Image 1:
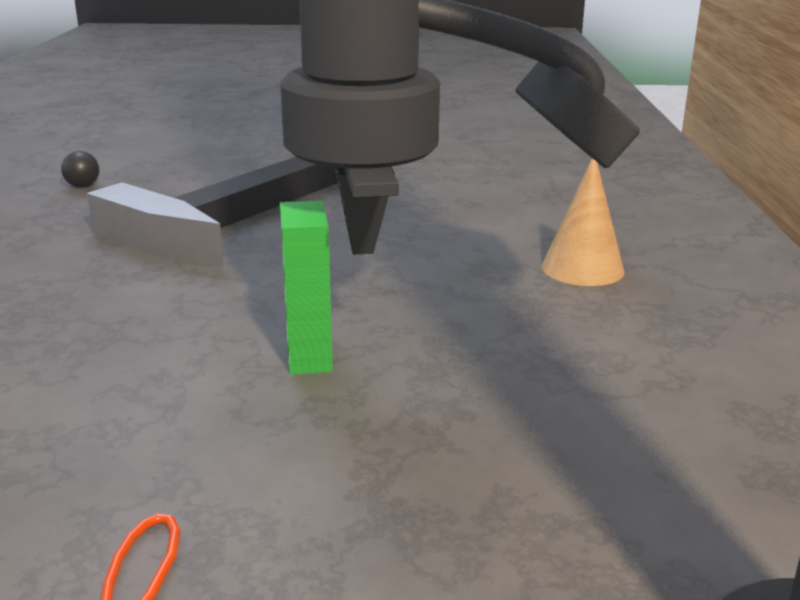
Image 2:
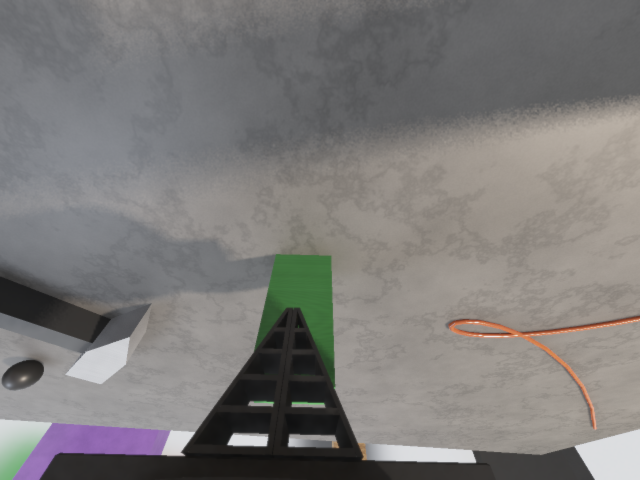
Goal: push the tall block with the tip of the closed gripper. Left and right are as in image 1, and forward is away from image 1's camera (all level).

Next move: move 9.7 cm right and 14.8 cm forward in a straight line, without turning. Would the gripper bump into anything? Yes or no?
No
